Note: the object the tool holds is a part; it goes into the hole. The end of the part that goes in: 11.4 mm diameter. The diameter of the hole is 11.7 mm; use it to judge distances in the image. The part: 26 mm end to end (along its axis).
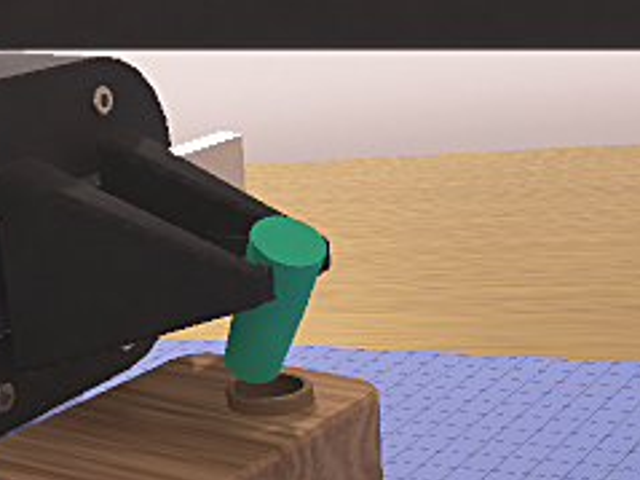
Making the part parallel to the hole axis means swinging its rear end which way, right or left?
Left
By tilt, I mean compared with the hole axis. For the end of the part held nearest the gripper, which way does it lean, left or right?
right
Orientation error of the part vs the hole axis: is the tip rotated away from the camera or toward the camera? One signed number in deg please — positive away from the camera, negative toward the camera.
24
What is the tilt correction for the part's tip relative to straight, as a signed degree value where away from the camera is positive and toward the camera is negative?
-24°
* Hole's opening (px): (269, 385)
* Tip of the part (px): (252, 362)
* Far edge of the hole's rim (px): (268, 374)
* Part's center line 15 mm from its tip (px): (272, 295)
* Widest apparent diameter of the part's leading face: 58 px
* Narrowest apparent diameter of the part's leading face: 38 px
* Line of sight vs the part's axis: 48°
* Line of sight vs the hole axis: 70°
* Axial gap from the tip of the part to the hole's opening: 4.7 mm
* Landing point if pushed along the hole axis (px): (254, 389)
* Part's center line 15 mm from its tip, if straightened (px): (246, 276)
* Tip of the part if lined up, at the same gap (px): (267, 359)
